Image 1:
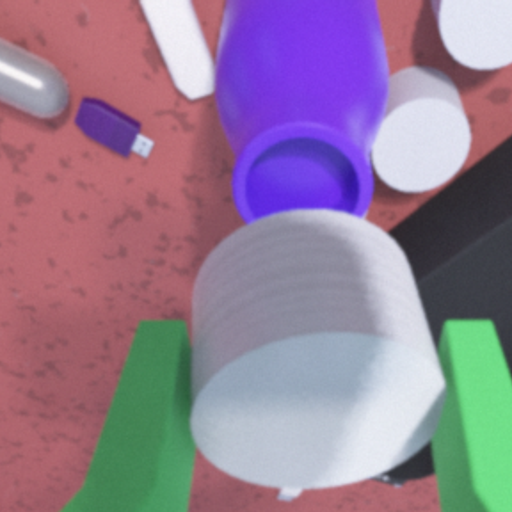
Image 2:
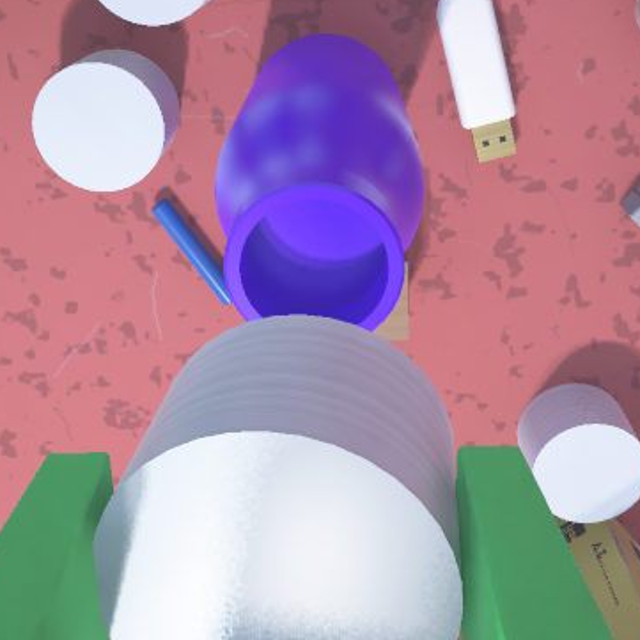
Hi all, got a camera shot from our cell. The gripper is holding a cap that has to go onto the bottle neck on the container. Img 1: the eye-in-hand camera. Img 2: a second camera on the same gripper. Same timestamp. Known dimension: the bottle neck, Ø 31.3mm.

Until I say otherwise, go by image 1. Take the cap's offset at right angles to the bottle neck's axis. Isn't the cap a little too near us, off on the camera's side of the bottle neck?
Yes
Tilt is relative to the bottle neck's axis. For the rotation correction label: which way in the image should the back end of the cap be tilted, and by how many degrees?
Left, 5°
